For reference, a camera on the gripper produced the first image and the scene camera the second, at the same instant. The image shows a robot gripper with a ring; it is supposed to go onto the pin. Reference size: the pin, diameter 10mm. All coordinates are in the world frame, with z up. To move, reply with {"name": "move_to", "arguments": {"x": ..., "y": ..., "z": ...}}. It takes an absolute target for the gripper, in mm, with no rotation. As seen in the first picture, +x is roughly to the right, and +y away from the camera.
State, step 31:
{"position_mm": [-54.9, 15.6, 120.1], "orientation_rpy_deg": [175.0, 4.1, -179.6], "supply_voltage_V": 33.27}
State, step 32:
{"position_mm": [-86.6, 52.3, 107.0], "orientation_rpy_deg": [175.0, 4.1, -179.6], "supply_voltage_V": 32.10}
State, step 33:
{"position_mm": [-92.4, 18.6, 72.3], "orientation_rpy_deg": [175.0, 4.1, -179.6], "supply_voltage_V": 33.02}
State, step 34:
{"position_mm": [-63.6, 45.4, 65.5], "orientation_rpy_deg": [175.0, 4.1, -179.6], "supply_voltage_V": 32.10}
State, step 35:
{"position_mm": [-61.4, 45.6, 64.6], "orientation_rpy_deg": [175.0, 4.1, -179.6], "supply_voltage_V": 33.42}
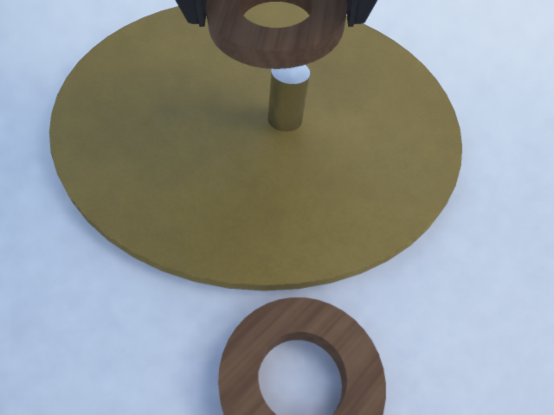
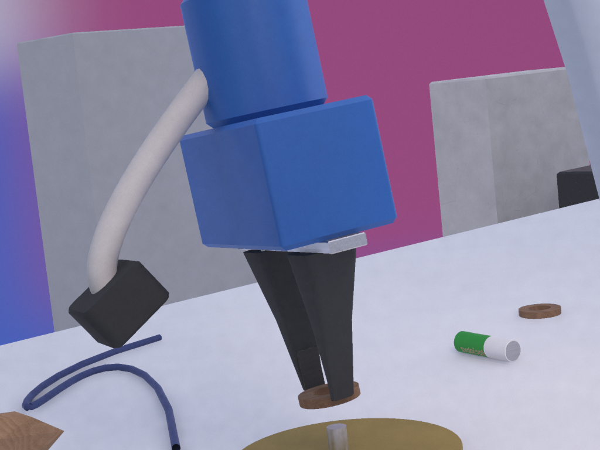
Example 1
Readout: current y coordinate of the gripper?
45.6
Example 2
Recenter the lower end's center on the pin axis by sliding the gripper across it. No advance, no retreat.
{"name": "move_to", "arguments": {"x": -56.8, "y": 45.5, "z": 64.6}}
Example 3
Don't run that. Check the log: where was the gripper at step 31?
[-54.9, 15.6, 120.1]
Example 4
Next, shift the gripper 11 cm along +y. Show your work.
Now at [-61.4, 45.6, 64.6]
Move by [0.0, 110.0, 0.0]
x: -61.4 + 0.0 = -61.4
y: 45.6 + 110.0 = 155.6
z: 64.6 + 0.0 = 64.6
So: {"name": "move_to", "arguments": {"x": -61.4, "y": 155.6, "z": 64.6}}
